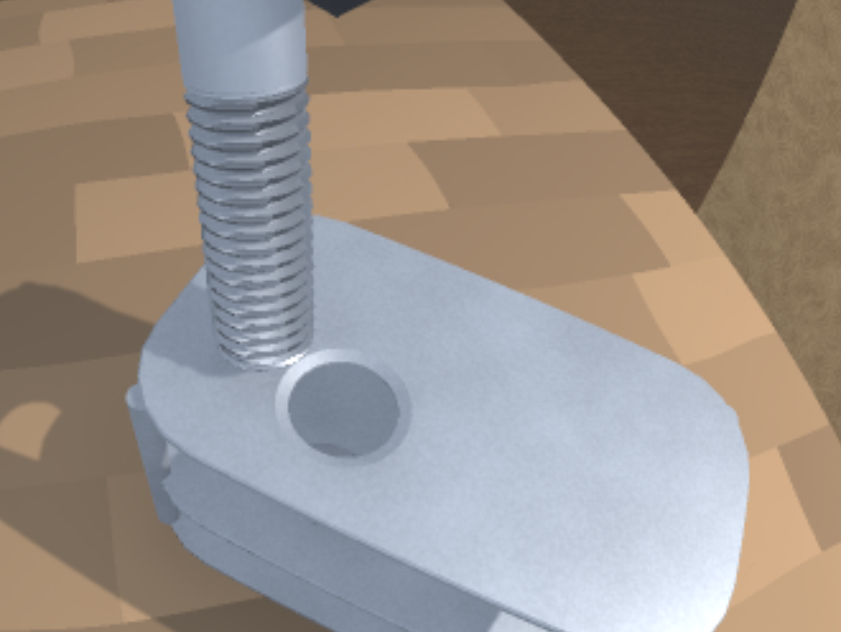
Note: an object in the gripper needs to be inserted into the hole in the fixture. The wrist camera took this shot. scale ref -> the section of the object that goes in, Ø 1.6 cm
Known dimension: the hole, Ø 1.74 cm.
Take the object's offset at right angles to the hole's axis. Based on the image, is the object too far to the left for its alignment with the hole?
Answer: Yes

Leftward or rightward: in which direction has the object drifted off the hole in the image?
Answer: Leftward

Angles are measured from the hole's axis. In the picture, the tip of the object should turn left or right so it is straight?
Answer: left

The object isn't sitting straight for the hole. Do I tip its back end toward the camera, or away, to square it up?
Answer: Toward

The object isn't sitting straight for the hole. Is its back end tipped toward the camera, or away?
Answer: Away

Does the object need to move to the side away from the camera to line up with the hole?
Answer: No
